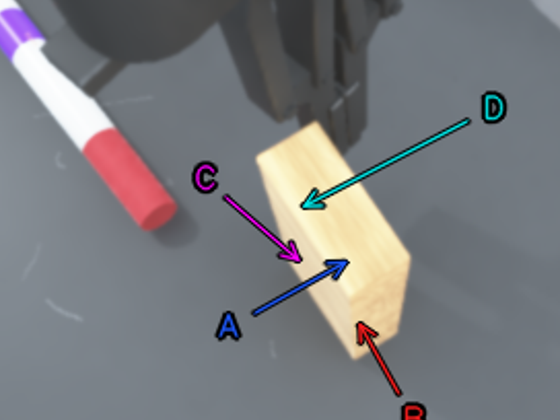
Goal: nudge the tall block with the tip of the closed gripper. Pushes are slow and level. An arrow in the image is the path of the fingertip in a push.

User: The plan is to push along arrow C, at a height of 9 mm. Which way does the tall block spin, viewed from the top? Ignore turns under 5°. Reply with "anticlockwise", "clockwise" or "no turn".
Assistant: no turn
